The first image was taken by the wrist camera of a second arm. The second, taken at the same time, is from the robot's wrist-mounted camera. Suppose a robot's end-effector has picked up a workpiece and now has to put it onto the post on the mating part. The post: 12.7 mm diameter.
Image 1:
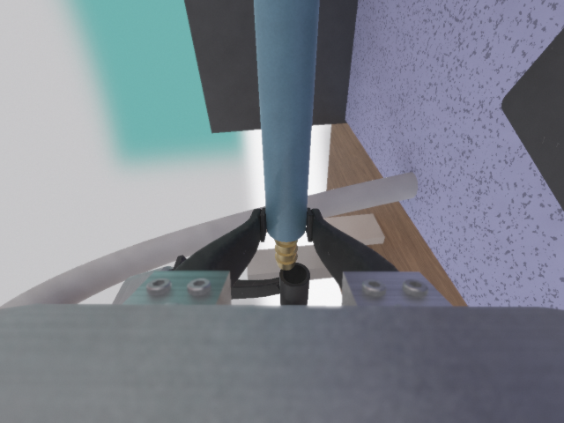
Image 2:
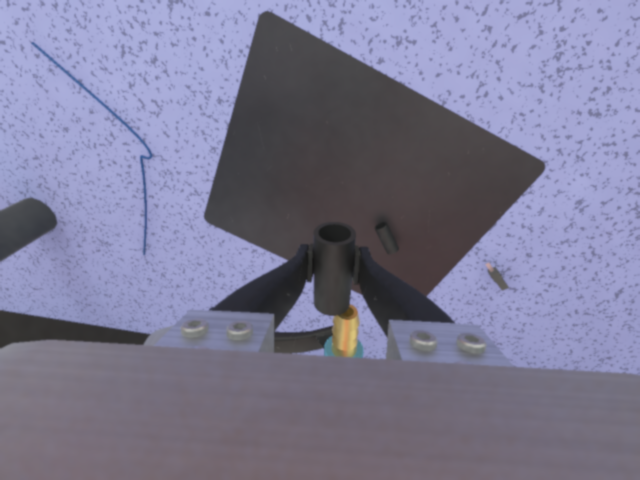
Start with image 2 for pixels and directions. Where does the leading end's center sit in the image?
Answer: [331, 302]

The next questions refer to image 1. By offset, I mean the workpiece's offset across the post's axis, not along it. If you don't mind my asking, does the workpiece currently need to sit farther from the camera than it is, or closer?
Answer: farther

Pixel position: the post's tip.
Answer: [286, 263]

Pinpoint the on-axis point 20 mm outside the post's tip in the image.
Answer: [286, 284]

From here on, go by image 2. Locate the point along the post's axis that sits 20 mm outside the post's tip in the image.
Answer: [349, 278]

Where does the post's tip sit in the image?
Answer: [347, 311]

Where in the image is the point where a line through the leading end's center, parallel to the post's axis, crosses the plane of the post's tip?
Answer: [331, 303]

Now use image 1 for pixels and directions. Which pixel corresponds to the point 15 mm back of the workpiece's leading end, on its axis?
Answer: [294, 290]

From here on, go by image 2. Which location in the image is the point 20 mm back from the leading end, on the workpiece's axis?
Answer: [333, 269]

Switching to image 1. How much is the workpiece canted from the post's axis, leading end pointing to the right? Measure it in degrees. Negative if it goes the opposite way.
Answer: 0

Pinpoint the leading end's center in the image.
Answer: [294, 273]

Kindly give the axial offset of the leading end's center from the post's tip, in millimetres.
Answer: 0

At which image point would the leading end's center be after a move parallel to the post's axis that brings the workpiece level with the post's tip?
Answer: [294, 273]
